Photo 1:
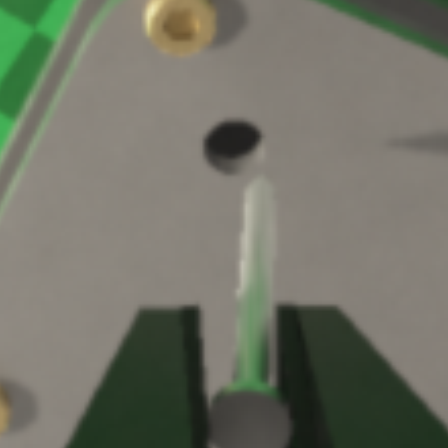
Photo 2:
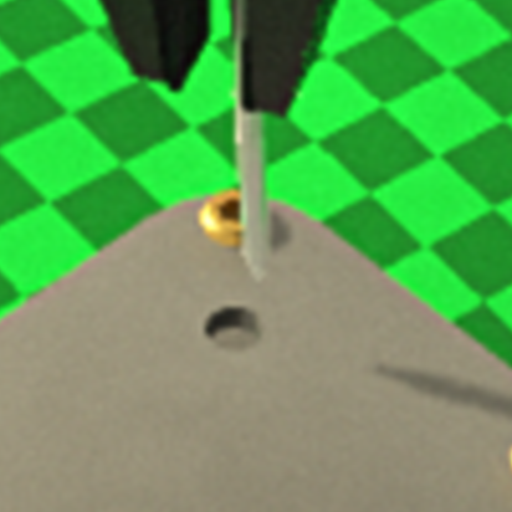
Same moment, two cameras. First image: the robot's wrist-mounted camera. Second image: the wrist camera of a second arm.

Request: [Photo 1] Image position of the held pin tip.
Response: (262, 176)

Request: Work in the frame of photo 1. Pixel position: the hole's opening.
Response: (234, 147)

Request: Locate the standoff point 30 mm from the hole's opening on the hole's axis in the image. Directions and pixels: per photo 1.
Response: (262, 370)

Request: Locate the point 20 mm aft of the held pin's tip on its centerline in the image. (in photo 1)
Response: (255, 304)

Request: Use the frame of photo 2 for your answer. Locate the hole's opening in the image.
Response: (234, 328)

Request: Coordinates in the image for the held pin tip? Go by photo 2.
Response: (258, 281)

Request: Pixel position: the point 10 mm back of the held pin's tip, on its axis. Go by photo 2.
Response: (253, 189)

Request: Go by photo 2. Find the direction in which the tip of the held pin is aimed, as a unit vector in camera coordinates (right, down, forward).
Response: [0.01, 0.71, 0.70]

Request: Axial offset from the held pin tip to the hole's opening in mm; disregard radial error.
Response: 6.0 mm

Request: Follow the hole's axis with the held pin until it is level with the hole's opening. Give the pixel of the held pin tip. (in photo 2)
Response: (256, 328)

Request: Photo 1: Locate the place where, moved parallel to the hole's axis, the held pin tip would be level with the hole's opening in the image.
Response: (256, 140)

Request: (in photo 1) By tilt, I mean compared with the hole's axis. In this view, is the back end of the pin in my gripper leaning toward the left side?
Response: Yes

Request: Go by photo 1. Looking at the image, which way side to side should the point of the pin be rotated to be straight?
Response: Left

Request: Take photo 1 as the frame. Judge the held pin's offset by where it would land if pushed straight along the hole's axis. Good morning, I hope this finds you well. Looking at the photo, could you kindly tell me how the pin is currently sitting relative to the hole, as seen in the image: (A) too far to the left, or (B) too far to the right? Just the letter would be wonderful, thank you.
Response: B

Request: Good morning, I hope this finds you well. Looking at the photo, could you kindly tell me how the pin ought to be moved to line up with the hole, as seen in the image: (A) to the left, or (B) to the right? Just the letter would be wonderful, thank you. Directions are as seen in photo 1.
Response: A

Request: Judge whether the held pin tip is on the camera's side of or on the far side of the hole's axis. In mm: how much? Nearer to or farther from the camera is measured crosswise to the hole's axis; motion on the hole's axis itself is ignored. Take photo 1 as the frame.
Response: 0.4 mm to the camera's side

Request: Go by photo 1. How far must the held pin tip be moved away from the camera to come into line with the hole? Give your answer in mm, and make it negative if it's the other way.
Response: 0.4

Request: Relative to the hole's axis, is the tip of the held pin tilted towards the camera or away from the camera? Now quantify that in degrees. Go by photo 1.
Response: 5° away

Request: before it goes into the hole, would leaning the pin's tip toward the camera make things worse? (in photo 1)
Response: no

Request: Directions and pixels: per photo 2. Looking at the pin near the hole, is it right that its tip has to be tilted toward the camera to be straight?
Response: No
